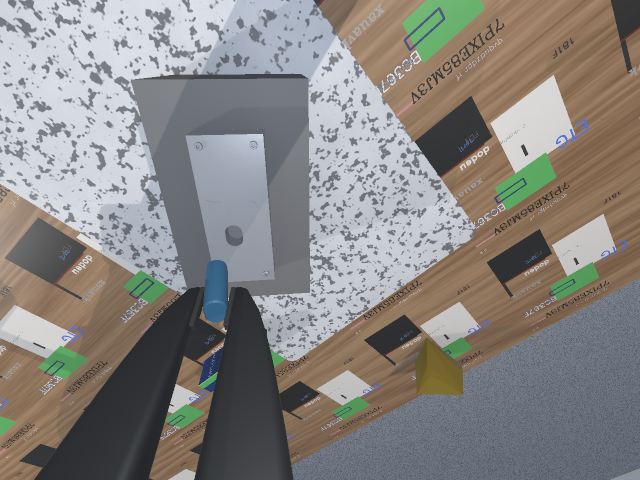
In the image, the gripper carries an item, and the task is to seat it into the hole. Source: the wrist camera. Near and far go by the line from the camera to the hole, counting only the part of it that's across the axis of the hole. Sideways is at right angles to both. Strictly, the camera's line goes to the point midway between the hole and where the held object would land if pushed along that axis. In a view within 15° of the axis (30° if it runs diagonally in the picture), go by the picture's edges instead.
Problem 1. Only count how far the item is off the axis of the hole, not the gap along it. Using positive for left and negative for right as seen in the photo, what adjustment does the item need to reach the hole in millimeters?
-3.8 mm
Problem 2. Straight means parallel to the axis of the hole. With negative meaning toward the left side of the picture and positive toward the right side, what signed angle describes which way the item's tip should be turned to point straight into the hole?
+9°
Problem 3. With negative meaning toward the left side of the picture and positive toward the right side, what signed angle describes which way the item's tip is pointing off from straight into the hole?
-9°
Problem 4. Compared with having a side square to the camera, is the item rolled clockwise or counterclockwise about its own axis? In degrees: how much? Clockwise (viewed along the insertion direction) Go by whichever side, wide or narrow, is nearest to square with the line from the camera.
10° counterclockwise
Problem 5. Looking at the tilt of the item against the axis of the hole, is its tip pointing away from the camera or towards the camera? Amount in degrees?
3° towards
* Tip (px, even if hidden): (217, 269)
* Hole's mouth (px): (234, 235)
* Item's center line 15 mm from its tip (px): (216, 290)
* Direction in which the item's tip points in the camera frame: [-0.22, -0.58, 0.79]
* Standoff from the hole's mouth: 34.6 mm
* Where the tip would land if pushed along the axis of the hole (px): (227, 236)
